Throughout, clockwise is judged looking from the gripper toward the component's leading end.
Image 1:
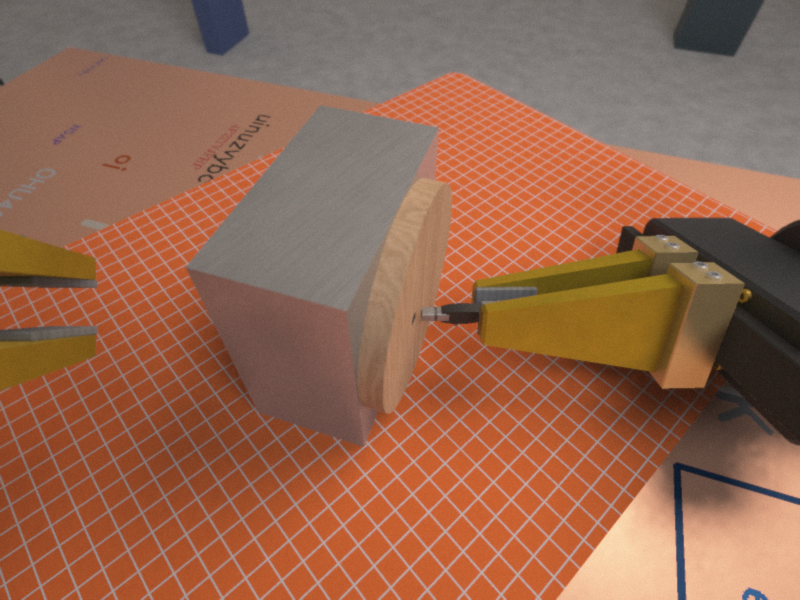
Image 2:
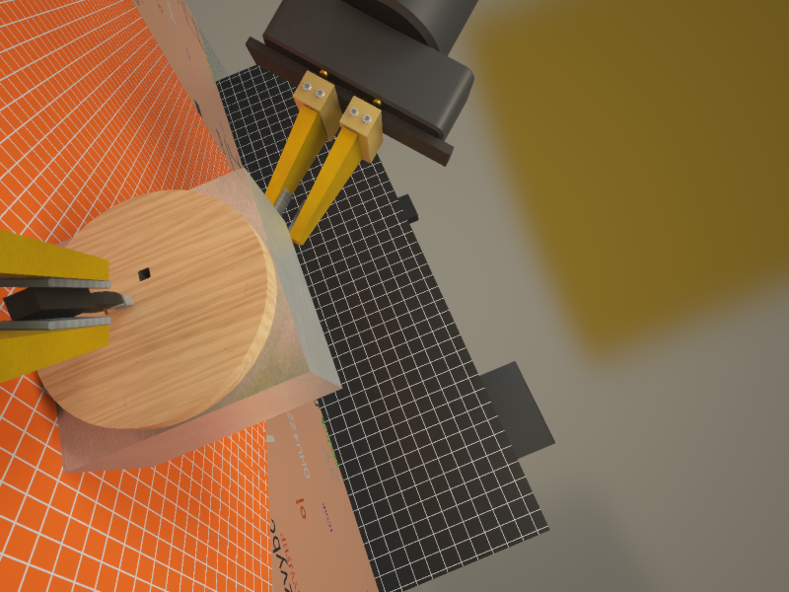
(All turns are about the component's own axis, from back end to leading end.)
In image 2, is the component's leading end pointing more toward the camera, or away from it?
away
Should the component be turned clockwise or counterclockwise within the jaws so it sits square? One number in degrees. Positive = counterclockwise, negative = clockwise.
-23
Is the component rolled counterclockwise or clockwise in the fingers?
counterclockwise
